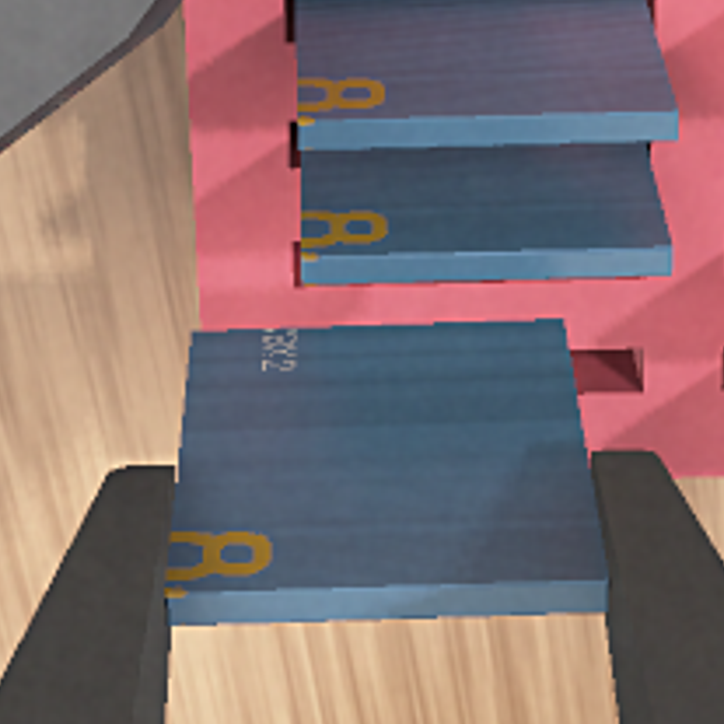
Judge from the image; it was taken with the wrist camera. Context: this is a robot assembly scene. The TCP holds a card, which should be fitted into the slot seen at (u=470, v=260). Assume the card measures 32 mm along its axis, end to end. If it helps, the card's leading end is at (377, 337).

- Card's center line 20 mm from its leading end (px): (383, 493)
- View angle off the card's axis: 27°
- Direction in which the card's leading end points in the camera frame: [0.01, -0.43, 0.90]
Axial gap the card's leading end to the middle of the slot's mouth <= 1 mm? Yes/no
No
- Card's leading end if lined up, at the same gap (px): (488, 411)
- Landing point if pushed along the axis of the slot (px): (369, 191)
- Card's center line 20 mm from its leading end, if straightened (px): (387, 507)
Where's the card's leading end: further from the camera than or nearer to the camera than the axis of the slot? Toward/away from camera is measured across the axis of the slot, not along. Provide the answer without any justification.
Nearer
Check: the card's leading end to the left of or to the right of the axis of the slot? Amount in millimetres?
6.7 mm left
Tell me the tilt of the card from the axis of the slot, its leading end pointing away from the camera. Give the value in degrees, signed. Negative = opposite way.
3
